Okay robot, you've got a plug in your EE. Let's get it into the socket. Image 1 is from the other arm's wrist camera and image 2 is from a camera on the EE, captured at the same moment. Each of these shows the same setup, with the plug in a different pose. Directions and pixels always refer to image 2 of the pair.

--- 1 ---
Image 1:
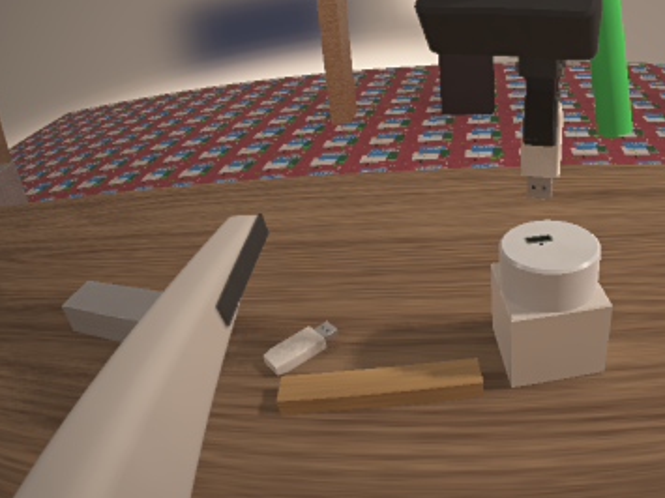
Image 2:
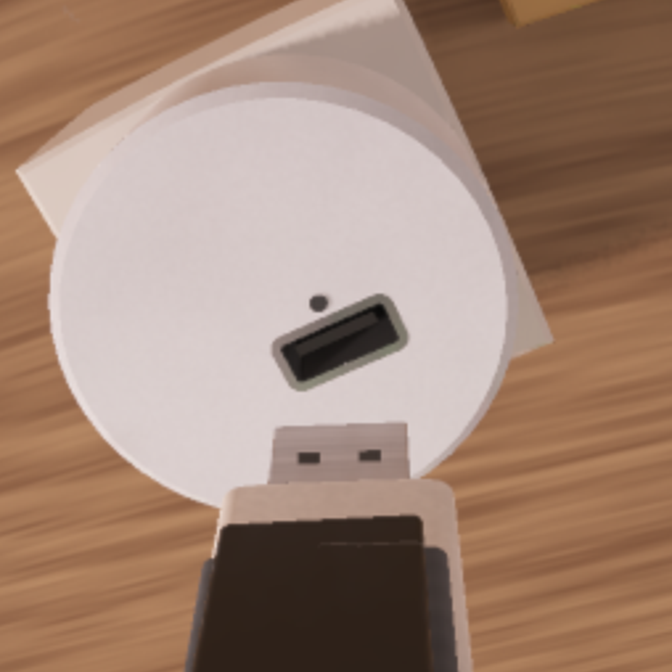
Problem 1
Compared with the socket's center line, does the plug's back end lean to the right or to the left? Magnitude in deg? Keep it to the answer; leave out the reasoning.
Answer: 1 degree left

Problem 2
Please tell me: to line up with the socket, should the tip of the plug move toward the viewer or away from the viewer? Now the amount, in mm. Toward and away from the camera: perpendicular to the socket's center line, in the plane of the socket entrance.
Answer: 0.0 mm

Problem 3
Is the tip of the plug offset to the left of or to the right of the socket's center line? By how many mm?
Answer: 0.2 mm right

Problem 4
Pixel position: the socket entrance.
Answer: (339, 343)

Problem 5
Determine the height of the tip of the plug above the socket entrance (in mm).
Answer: 24.3

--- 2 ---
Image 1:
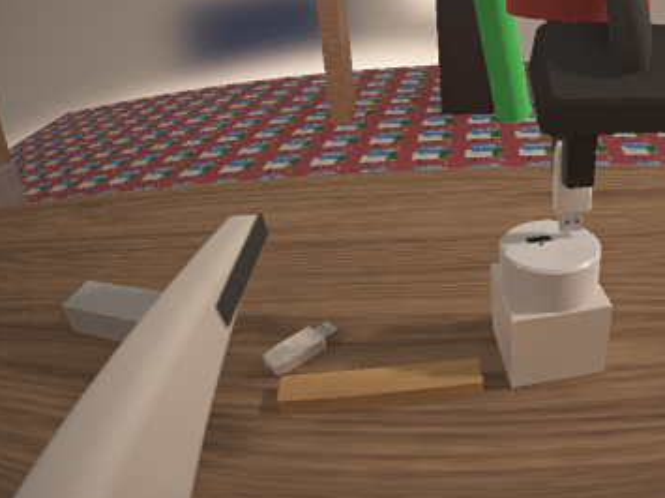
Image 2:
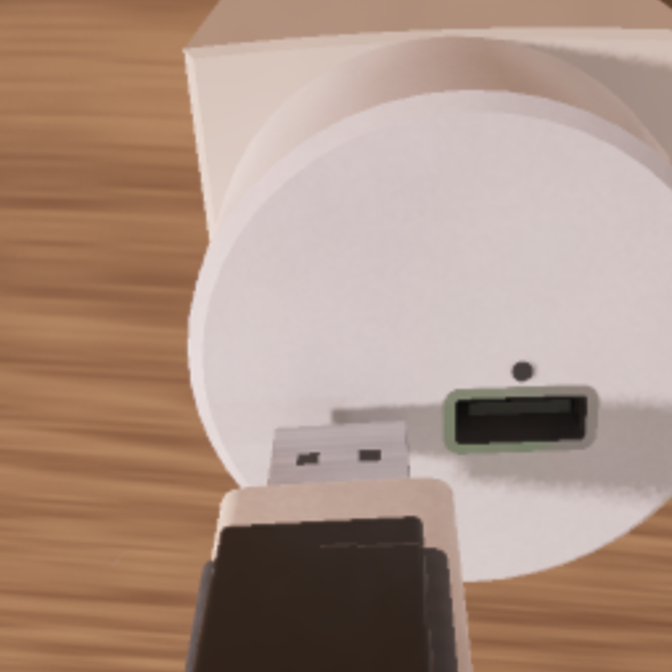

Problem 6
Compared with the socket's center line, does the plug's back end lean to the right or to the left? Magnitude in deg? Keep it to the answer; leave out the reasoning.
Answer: 0 degrees

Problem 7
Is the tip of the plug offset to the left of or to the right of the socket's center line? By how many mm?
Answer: 16.8 mm left

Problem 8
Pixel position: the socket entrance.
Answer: (521, 419)

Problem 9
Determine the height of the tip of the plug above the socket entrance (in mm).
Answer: 4.0

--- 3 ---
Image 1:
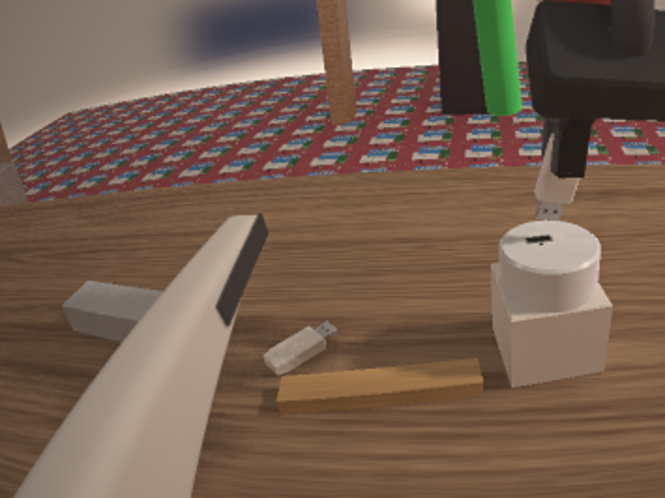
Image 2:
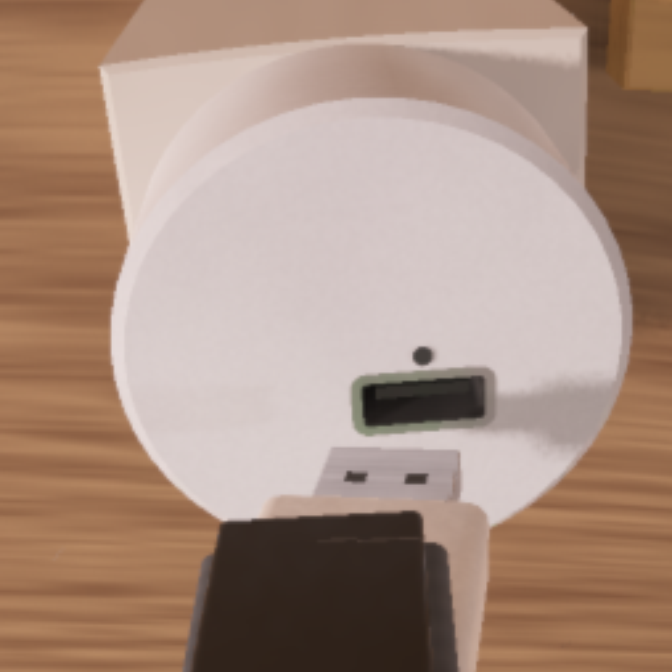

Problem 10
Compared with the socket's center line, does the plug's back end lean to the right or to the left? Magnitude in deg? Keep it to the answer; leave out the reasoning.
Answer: 12 degrees left

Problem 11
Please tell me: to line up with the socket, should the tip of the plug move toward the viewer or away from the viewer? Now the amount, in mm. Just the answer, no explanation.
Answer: 0.7 mm away

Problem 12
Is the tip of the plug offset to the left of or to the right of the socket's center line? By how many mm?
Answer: 3.8 mm left

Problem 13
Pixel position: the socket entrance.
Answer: (424, 401)

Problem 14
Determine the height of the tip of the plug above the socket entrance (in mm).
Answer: 11.9

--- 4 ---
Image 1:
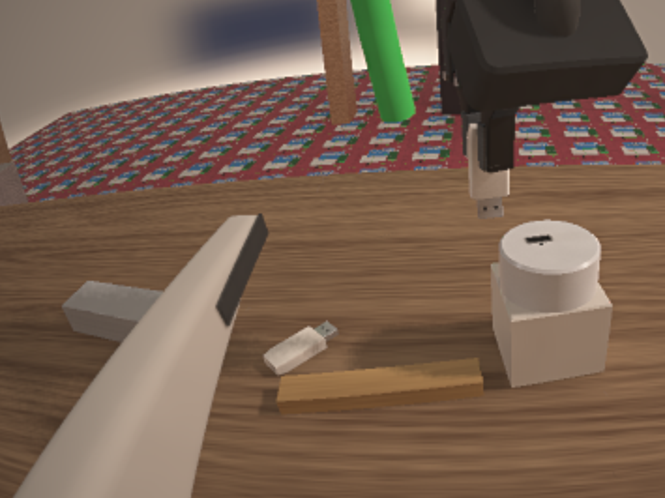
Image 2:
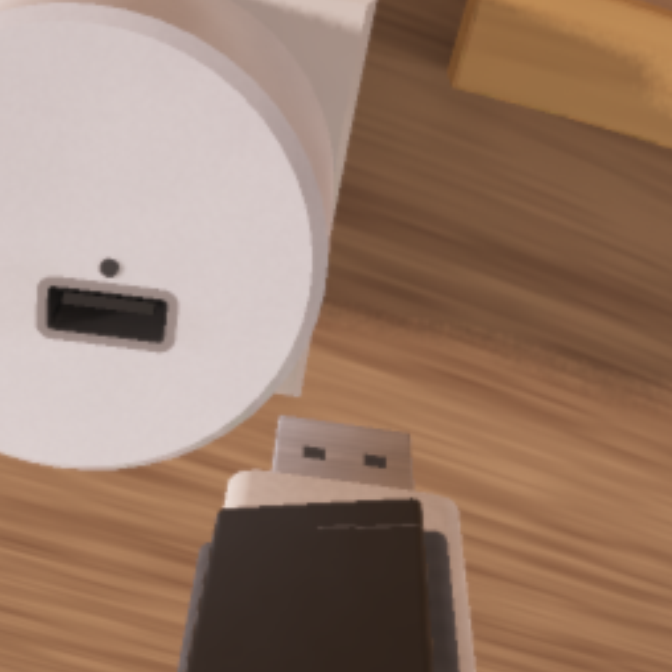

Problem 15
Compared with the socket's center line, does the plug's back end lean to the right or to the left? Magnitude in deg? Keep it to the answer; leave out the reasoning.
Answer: 0 degrees

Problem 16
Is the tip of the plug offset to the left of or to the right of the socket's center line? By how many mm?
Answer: 25.0 mm right

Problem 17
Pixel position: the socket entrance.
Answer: (106, 314)

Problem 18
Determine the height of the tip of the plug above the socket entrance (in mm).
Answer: 15.8
